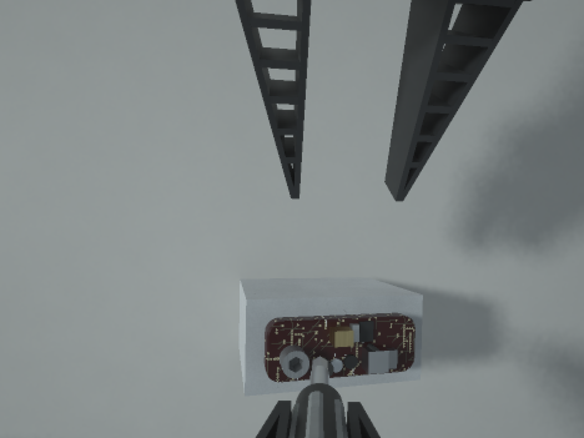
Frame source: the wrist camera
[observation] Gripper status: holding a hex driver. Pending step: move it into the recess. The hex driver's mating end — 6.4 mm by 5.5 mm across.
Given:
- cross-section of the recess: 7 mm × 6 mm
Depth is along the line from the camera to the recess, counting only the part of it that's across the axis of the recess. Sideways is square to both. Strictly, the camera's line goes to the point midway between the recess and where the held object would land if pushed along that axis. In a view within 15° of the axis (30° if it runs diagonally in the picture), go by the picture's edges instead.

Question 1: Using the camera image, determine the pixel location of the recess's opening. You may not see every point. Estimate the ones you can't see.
[295, 364]
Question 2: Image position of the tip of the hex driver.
[320, 364]
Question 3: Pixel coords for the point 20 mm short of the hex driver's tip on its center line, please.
[319, 386]
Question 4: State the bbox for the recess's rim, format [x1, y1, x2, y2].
[288, 357, 302, 372]
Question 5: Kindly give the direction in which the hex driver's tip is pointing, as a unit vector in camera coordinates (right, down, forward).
[0.00, -0.01, 1.00]
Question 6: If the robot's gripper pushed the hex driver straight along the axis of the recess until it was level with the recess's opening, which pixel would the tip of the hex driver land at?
[307, 346]
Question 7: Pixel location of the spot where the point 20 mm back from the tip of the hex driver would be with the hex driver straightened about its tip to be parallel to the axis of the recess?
[335, 386]
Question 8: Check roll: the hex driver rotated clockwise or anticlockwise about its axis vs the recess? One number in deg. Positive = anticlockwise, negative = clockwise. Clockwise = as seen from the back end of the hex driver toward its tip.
0
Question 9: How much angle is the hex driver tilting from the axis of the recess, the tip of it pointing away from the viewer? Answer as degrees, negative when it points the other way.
8
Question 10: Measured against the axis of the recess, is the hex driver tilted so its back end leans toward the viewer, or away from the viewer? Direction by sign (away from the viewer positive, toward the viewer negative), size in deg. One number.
-8
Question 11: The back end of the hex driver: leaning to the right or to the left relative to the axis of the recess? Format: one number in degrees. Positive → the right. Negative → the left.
-12
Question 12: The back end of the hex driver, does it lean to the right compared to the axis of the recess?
no
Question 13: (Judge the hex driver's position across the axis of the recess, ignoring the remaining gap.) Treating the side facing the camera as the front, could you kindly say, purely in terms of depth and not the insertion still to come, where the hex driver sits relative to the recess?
In front of it
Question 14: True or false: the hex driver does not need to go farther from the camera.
False
